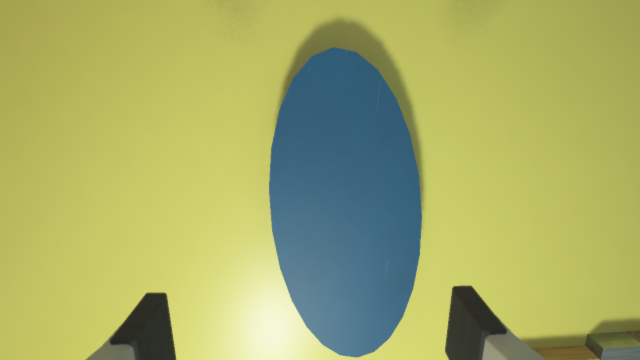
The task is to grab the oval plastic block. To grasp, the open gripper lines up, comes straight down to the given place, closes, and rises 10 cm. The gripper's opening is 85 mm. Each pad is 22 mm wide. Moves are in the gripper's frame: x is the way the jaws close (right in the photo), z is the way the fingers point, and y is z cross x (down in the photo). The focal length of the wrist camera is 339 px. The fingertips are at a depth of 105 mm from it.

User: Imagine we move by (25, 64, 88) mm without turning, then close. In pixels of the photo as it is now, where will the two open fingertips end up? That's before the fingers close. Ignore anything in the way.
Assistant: (282, 314) and (420, 311)

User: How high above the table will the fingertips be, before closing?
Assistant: 8 mm

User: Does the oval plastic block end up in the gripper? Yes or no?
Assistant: Yes

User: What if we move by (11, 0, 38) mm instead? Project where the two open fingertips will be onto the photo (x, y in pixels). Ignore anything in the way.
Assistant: (235, 262) and (437, 258)

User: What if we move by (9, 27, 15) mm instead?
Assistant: (221, 358) and (447, 351)

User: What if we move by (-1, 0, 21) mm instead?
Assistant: (192, 287) and (423, 282)

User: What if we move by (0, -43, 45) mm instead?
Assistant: (202, 157) and (414, 155)

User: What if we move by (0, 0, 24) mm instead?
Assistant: (197, 282) and (422, 277)
